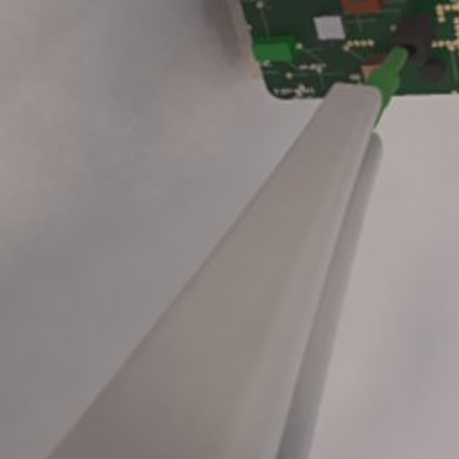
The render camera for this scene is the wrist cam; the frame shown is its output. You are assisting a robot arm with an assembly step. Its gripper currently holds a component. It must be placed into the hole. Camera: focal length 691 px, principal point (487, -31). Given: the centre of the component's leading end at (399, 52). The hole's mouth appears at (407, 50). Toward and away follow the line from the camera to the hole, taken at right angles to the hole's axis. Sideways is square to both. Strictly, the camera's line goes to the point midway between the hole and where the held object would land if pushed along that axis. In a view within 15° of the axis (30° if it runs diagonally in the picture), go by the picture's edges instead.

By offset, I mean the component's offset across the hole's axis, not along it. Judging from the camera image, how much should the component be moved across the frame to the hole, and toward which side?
1.4 mm toward the right
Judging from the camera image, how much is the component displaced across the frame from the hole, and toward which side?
1.4 mm toward the left
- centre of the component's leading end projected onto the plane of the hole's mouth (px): (400, 51)
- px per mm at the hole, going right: 4.3
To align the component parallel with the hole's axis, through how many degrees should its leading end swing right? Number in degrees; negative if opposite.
-3
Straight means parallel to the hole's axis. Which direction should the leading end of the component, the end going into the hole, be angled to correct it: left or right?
left
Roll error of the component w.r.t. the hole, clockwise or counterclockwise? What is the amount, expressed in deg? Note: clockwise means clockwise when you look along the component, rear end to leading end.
Can't tell exactly from this view: probably between 33 degrees clockwise and 3 degrees clockwise. A closer look or another angle would help.
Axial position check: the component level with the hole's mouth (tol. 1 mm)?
yes
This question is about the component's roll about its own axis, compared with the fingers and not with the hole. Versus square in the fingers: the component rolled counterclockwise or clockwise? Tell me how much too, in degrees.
Unclear from this view: somewhere between 22 degrees clockwise and 8 degrees counterclockwise. I'd look again from closer, or from another side.
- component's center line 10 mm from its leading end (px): (386, 74)
